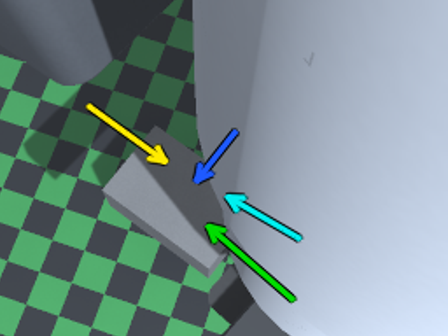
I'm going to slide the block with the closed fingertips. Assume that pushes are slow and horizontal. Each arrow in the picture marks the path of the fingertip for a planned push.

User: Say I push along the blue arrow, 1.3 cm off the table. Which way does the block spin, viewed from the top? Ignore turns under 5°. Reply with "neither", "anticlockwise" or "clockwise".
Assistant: neither
